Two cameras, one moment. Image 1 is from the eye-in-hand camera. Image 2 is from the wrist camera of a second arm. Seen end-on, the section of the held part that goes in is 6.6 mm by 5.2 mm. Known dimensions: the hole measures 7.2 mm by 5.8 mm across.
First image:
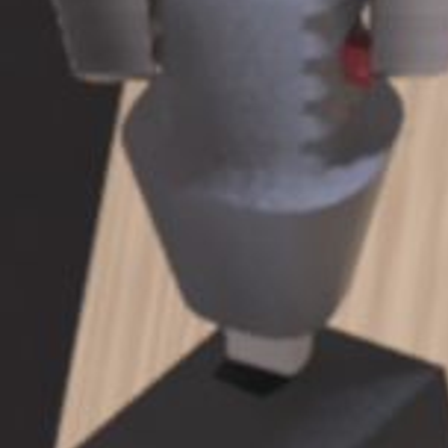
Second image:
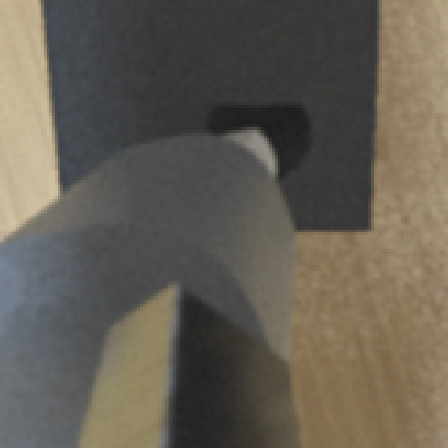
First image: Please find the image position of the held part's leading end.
(268, 351)

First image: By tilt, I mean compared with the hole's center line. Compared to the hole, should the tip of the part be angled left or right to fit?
Right.

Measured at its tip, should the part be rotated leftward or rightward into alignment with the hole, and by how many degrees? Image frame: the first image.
Rightward, 12°

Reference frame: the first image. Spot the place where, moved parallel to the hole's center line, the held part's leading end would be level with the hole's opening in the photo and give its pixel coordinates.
(276, 375)

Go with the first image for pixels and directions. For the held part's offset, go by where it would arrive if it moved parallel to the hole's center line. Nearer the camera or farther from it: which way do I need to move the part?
Farther from it.

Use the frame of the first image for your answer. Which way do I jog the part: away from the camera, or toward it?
away

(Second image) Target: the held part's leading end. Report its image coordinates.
(228, 160)

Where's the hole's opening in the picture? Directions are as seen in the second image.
(258, 135)

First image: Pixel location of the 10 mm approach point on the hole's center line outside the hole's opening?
(220, 271)

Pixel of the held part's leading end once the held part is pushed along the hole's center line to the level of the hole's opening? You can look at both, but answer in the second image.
(228, 143)

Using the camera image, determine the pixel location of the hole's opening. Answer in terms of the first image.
(255, 372)

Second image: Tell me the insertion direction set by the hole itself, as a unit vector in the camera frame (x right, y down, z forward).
[0.03, -0.64, 0.77]

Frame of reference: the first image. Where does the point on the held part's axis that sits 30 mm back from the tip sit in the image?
(260, 19)

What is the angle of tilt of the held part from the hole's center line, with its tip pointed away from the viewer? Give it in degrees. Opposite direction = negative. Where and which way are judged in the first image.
+11

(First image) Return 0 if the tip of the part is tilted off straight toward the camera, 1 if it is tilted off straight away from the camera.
1

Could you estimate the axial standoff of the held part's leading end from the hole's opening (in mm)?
2.4 mm

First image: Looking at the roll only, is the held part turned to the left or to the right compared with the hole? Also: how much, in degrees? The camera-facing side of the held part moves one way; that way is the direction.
right, 19°

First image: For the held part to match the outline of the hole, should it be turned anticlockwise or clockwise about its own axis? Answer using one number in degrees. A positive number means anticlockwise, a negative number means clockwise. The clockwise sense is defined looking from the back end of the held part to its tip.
-19

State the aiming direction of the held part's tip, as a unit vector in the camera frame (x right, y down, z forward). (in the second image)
[0.30, -0.66, 0.69]

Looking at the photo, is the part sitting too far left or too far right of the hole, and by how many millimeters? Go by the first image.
Too far right, 1.6 mm

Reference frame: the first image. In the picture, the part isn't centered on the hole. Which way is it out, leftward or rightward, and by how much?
Rightward, 1.6 mm

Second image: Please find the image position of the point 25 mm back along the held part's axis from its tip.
(102, 395)

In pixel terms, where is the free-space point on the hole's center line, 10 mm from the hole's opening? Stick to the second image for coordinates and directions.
(259, 209)
